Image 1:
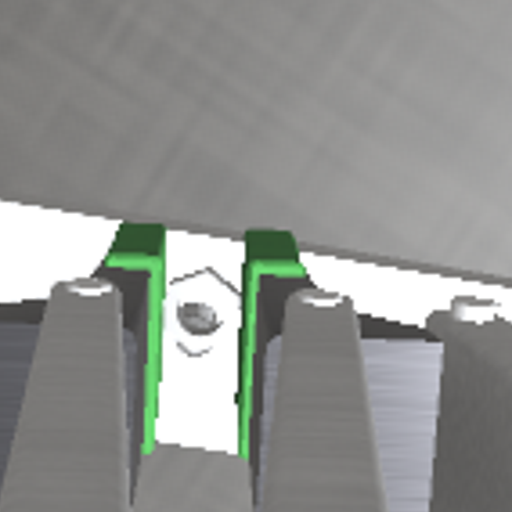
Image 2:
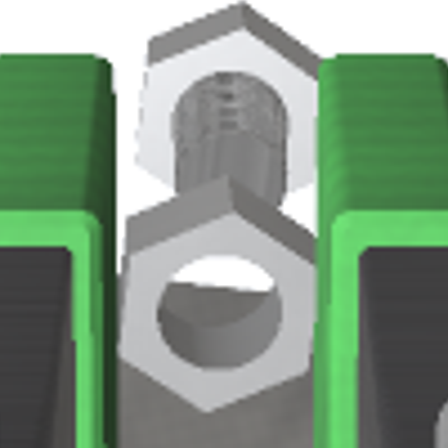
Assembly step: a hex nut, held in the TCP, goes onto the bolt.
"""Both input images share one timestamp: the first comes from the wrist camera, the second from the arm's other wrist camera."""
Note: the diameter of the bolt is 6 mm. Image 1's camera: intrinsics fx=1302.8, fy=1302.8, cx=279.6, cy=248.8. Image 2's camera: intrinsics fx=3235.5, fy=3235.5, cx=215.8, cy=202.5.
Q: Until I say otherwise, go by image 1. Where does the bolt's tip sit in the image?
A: [195, 337]
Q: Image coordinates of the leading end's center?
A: [203, 305]
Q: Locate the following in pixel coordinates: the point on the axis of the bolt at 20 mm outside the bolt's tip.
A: [192, 379]
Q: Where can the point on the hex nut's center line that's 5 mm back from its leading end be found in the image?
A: [200, 312]
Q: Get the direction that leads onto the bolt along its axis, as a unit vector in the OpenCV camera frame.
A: [-0.05, -0.19, 0.98]
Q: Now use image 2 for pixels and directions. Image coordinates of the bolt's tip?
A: [230, 184]
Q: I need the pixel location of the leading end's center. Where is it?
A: [213, 271]
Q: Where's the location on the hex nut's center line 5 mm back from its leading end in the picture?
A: [219, 312]
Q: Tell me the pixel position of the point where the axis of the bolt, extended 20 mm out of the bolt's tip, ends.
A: [232, 345]
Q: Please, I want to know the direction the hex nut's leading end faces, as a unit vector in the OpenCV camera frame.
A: [-0.07, -0.39, 0.92]
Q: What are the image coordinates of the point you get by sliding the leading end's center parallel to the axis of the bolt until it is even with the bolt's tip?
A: [213, 267]
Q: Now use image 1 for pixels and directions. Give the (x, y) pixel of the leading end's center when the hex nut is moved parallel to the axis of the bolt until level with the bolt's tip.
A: [203, 304]
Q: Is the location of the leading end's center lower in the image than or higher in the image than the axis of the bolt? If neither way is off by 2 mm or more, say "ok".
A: higher
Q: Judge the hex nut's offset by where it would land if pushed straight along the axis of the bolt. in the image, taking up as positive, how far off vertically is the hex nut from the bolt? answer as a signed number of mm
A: +4.6 mm
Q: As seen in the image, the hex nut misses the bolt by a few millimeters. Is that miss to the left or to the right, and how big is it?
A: To the right, 1.2 mm
